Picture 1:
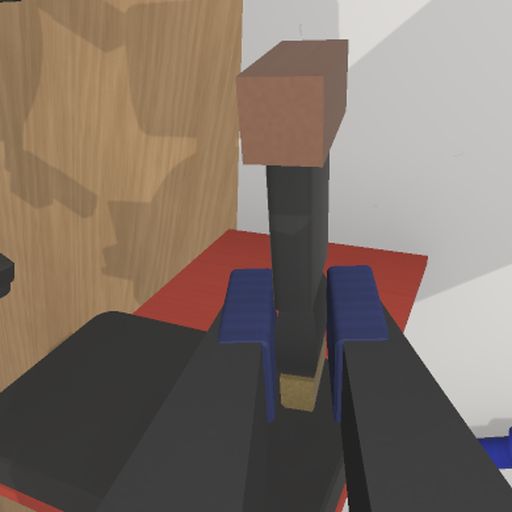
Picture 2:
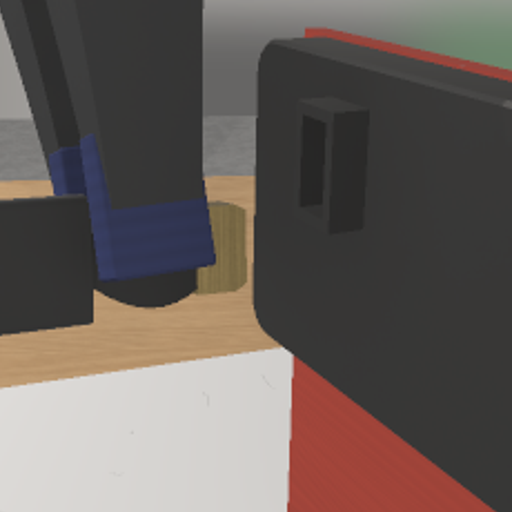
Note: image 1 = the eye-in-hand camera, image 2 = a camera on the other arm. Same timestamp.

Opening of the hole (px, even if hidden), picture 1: (182, 431)
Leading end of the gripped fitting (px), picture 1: (304, 387)
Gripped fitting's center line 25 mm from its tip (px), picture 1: (302, 289)
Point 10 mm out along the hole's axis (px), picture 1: (174, 395)
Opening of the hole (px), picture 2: (312, 166)
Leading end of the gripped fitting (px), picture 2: (239, 244)
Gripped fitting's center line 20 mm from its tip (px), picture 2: (129, 254)
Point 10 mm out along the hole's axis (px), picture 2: (254, 173)
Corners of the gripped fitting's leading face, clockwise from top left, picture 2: (231, 206), (245, 209), (246, 282), (232, 277)
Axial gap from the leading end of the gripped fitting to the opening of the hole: 2.3 mm
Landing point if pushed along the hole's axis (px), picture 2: (250, 242)
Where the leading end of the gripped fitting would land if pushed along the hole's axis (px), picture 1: (304, 395)
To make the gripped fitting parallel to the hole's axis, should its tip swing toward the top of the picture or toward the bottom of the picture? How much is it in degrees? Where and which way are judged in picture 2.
Up, 3 degrees
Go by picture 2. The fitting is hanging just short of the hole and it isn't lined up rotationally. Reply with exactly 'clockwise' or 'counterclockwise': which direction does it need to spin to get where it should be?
clockwise
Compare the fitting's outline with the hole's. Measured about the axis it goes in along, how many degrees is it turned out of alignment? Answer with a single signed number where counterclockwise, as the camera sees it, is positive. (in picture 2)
+10 degrees
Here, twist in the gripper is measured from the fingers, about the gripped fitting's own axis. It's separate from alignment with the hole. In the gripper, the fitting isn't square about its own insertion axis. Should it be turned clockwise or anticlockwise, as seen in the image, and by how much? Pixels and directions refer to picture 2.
anticlockwise, 12°
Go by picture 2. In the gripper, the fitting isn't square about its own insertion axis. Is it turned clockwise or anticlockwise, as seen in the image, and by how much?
clockwise, 12°
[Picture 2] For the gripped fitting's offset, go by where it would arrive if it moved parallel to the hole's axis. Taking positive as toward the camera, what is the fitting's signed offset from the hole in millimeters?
-24.1 mm
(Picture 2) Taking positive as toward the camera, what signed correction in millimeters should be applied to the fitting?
+24.1 mm
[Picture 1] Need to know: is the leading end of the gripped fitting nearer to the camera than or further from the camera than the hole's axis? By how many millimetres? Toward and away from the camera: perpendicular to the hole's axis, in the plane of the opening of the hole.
Further, 6.0 mm
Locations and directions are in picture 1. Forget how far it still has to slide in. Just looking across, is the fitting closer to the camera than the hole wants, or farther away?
farther away
